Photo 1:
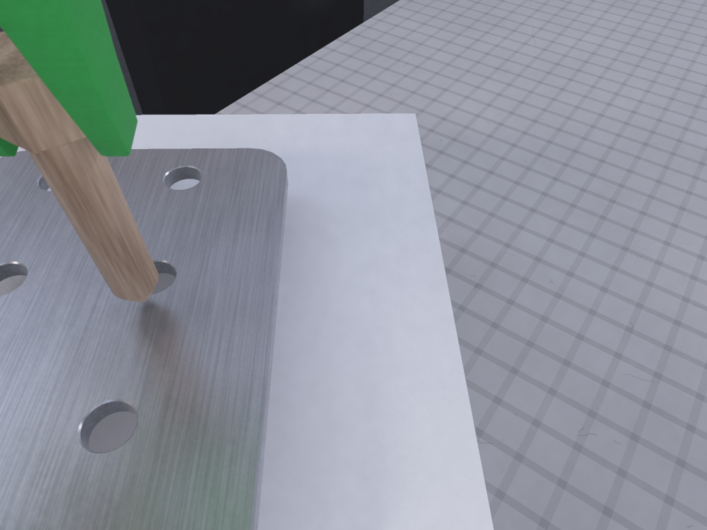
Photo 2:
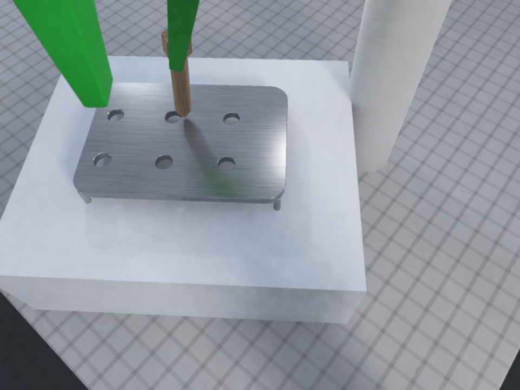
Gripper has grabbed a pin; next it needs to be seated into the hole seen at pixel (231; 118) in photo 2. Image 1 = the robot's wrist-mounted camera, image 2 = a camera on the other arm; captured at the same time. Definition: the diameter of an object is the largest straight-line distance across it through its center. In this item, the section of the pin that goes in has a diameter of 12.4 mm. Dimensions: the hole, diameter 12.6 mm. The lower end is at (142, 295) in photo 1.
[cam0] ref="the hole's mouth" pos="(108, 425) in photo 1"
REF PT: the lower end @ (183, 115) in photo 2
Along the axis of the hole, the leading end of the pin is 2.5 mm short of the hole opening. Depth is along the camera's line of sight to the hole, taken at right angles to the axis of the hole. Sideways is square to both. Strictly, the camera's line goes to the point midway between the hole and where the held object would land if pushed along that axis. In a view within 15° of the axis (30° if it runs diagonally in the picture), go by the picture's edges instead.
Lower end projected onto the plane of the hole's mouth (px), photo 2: (184, 117)
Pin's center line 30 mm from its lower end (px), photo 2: (181, 86)
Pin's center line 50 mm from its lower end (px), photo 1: (71, 159)
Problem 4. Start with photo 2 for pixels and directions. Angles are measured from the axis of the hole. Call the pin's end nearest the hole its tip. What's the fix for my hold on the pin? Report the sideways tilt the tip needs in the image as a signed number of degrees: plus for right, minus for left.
6°
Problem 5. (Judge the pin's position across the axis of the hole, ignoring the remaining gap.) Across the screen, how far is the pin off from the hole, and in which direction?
35 mm to the left
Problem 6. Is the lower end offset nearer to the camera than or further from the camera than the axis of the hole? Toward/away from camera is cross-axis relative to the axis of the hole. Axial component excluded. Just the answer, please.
Further
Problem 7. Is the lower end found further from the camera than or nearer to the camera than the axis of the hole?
Further
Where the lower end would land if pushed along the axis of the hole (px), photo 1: (144, 301)
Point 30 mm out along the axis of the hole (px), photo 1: (55, 355)
